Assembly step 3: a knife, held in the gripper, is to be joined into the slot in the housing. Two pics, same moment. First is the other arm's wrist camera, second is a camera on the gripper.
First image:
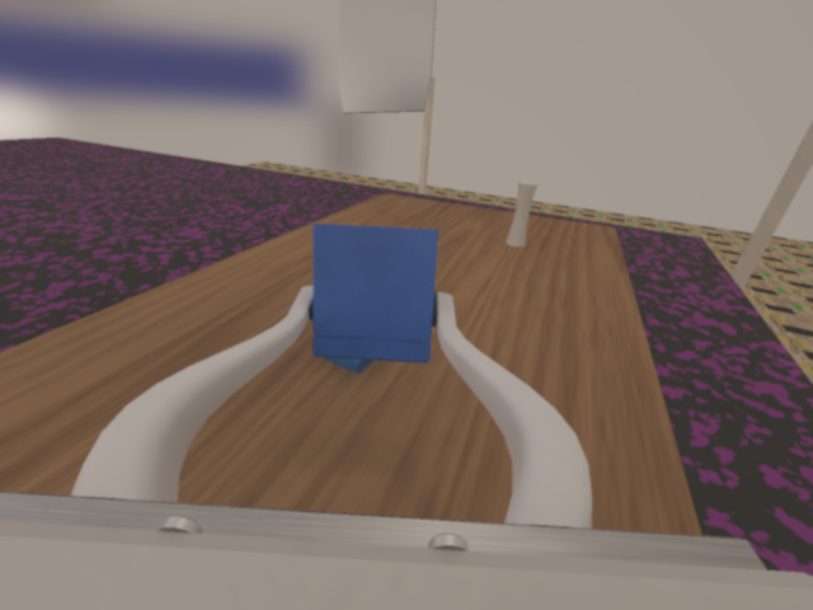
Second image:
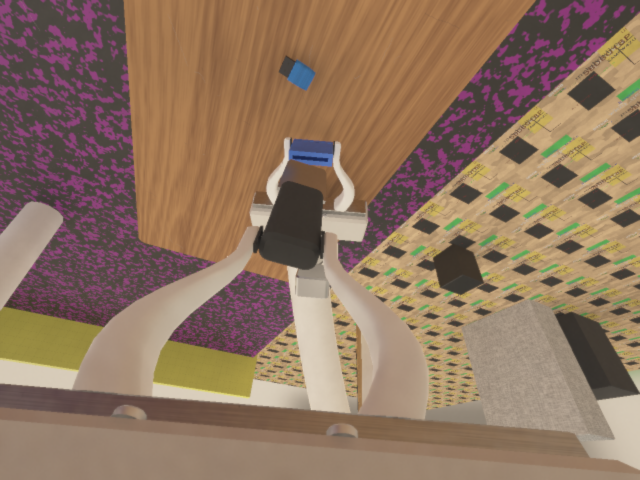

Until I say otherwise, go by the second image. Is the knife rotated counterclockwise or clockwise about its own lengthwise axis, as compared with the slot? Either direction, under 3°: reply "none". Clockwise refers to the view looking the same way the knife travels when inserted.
Clockwise

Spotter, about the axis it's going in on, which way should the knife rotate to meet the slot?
Counterclockwise

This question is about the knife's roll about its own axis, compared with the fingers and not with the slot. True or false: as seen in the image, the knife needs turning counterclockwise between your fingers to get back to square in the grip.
True

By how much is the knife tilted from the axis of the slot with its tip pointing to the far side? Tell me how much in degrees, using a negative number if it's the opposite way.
0

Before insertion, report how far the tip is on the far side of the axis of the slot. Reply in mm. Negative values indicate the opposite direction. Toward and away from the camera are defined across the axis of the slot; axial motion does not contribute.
-5
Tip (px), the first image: (382, 112)
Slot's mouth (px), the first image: (377, 226)
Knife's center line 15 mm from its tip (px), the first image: (385, 54)
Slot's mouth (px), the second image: (310, 158)
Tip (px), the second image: (307, 164)
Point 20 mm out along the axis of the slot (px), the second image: (308, 166)
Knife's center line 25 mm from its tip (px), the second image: (305, 177)
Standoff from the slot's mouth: 33 mm
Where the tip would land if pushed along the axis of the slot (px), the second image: (310, 151)
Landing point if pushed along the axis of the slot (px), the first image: (378, 227)
